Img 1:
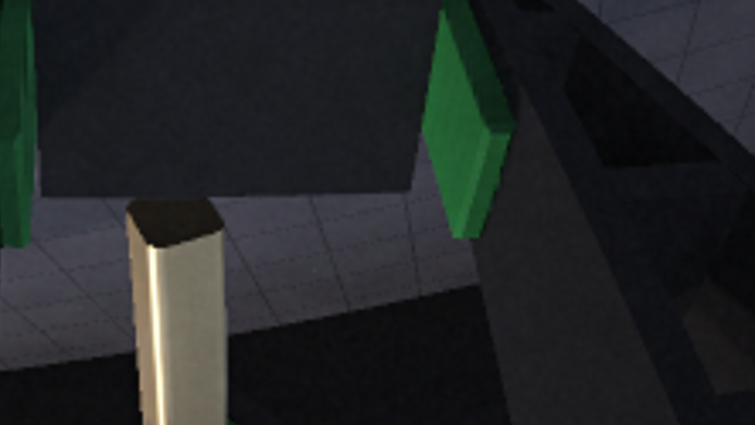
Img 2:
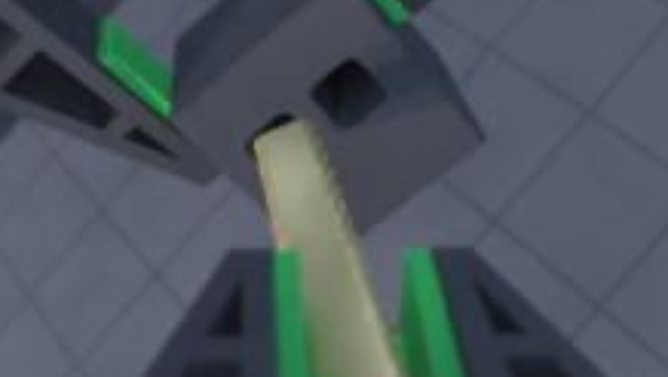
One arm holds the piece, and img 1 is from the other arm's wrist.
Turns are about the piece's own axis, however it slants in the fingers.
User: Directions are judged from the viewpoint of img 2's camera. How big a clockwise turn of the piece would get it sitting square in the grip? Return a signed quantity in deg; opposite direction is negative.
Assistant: 22
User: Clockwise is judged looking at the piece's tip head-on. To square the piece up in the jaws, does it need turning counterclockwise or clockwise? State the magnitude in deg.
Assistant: Counterclockwise, 22 deg
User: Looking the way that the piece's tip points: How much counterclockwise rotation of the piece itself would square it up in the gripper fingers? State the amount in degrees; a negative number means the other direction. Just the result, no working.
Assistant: -22
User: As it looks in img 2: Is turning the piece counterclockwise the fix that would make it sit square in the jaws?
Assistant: No
